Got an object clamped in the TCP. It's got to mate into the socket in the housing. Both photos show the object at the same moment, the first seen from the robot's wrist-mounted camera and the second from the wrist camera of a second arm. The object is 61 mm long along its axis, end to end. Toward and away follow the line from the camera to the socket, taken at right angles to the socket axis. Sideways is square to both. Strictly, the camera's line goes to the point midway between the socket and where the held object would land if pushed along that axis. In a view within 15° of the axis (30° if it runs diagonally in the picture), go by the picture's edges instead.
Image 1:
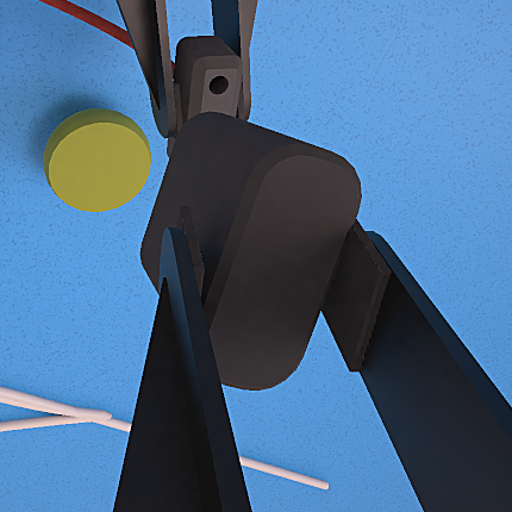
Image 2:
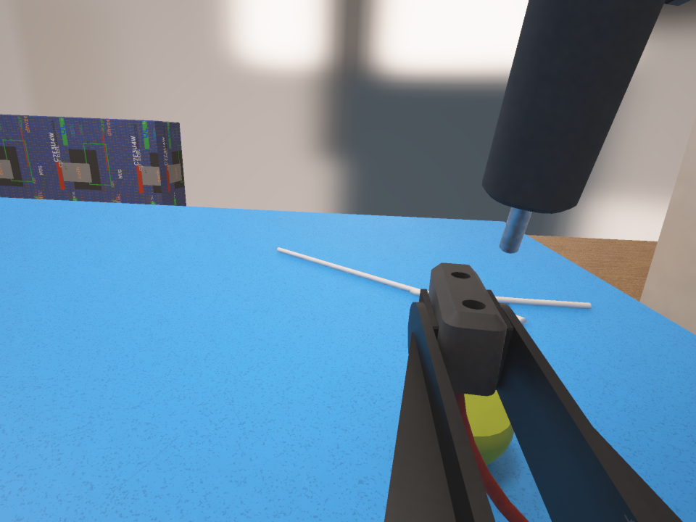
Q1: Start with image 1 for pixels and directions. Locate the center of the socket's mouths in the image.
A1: [214, 119]
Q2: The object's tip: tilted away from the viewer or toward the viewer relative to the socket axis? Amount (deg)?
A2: Away, 17 deg
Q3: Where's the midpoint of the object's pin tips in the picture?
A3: [179, 184]
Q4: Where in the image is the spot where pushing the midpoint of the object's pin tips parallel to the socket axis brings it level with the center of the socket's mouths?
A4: [166, 160]
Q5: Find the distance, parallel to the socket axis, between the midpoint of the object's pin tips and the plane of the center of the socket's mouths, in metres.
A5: 0.0125 m
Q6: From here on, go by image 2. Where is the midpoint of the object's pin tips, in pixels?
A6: [513, 230]
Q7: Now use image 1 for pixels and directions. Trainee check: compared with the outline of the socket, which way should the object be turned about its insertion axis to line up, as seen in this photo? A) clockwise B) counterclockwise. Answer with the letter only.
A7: B
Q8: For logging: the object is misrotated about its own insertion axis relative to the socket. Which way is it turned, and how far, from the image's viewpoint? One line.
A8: clockwise 18 degrees
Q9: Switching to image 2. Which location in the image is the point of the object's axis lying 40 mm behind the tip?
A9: [571, 57]
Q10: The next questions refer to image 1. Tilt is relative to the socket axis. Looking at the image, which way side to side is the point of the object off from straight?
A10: Left
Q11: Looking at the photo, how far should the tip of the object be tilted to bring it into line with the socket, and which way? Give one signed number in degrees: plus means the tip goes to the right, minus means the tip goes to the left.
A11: 8°
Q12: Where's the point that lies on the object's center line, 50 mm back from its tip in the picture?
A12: [253, 251]
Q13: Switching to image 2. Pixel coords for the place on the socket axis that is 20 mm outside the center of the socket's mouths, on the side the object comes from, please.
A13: [478, 206]
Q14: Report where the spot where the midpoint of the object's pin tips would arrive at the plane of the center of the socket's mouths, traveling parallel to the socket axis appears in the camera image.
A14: [505, 276]
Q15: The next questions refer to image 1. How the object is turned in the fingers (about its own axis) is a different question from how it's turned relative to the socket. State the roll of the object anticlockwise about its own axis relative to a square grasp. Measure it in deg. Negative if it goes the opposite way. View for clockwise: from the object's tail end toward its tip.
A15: -16
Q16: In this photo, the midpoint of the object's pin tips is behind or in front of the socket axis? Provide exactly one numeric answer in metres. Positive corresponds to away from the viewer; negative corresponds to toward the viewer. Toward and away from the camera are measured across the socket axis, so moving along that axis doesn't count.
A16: 0.0031
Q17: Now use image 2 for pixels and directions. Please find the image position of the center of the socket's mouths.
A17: [466, 288]
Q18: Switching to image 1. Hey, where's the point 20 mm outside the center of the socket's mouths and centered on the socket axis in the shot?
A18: [242, 156]
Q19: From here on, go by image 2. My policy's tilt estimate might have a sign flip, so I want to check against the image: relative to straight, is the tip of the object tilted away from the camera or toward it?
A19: The tip is tilted away from the camera.
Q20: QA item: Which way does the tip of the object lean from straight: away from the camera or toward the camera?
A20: The tip leans 17° away from the camera.
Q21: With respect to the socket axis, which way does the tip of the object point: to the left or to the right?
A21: Left
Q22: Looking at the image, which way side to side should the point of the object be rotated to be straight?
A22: Right
